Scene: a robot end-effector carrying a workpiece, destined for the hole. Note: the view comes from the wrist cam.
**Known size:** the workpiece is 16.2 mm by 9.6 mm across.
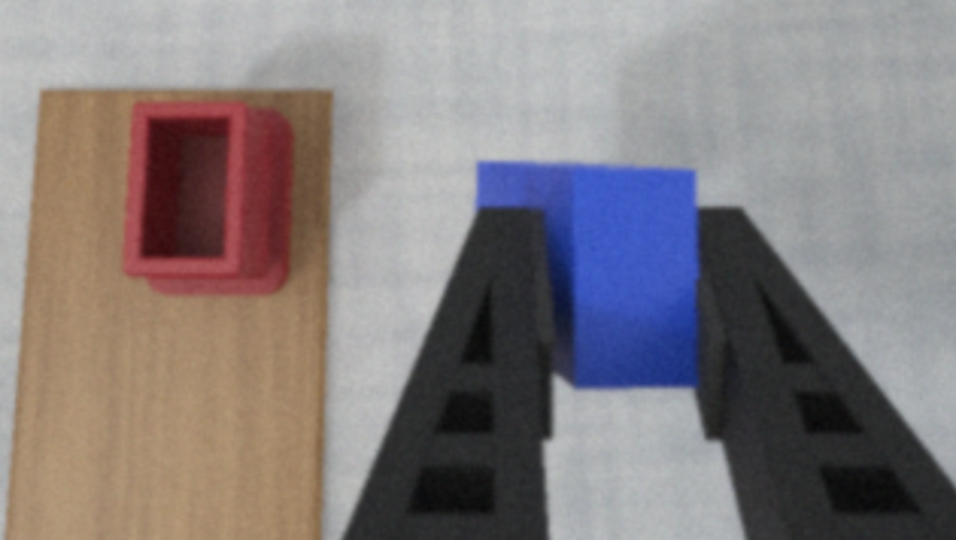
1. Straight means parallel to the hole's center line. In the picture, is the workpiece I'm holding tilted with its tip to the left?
Yes
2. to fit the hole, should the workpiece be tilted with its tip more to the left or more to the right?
right
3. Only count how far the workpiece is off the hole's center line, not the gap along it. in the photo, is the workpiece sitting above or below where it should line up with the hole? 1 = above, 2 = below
2
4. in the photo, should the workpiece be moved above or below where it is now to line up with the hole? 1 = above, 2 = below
1
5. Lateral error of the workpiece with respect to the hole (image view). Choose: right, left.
Right
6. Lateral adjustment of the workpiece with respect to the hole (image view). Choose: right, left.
Left
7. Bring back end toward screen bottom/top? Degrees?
Toward screen top, 5.7°
